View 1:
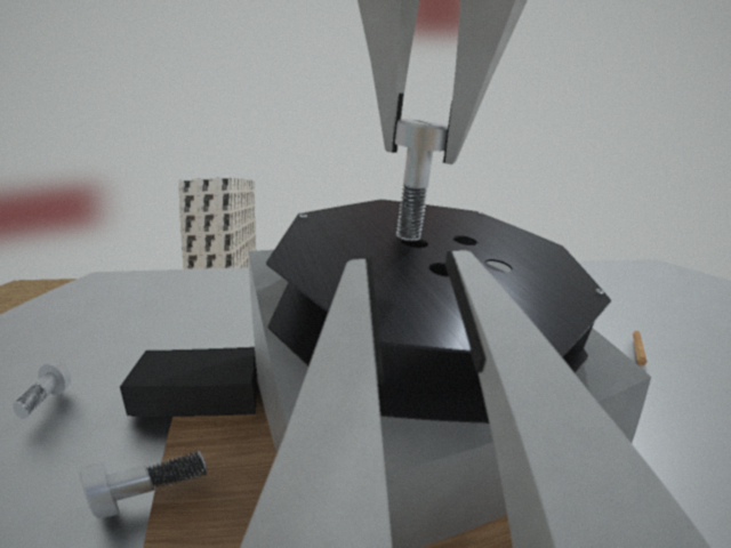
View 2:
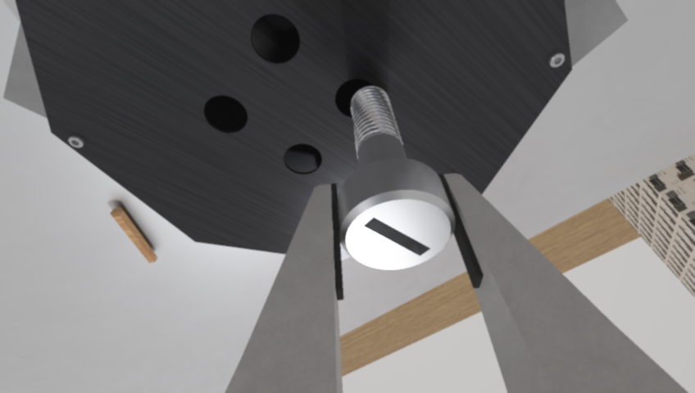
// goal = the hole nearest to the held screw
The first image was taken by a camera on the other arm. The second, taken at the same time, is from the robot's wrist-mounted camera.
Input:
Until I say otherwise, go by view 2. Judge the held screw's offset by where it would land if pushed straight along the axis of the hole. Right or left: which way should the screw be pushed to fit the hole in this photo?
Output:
It should be pushed to the left.

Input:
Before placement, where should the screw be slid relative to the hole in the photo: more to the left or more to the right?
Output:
It should be slid more to the left.

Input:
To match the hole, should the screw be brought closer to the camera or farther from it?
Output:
Closer

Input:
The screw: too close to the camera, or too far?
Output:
Too far

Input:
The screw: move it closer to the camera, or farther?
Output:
Closer
